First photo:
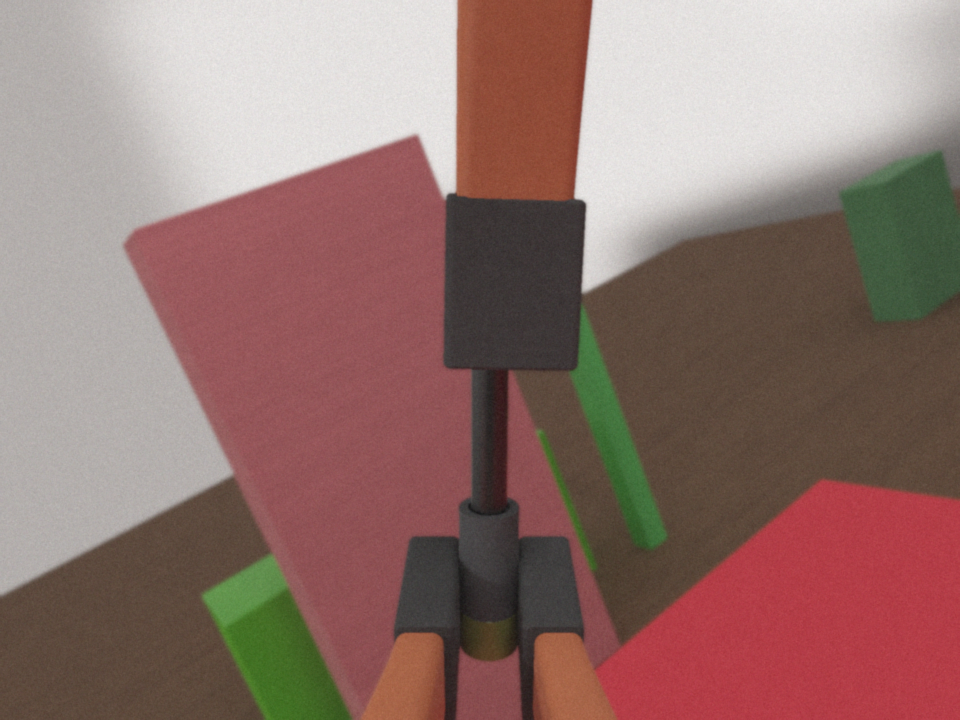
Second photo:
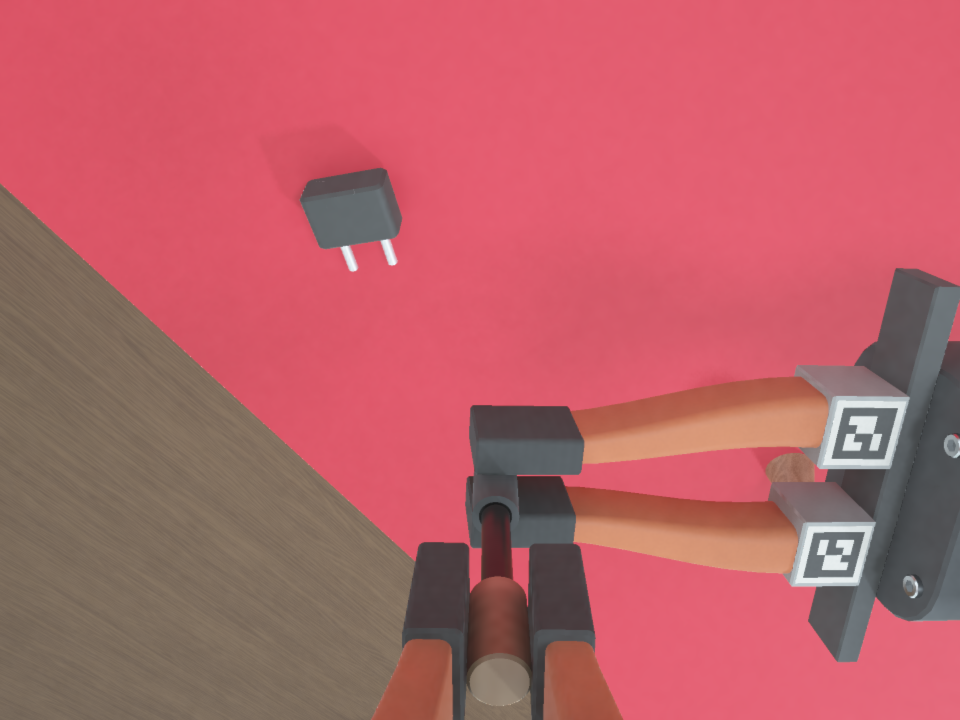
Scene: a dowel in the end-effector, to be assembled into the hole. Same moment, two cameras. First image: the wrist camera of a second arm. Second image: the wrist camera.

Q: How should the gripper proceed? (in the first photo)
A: It's lined up and straight, so slide it straight in.
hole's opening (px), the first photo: (489, 506)
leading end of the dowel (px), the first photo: (489, 505)
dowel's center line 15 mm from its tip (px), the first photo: (489, 413)
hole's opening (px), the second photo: (495, 516)
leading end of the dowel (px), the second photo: (495, 516)
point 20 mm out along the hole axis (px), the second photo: (495, 579)
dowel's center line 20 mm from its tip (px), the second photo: (497, 579)
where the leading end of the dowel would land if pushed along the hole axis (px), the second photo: (495, 516)
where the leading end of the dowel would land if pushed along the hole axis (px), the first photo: (489, 506)

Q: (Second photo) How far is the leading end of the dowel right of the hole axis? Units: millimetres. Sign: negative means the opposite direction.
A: 0.0
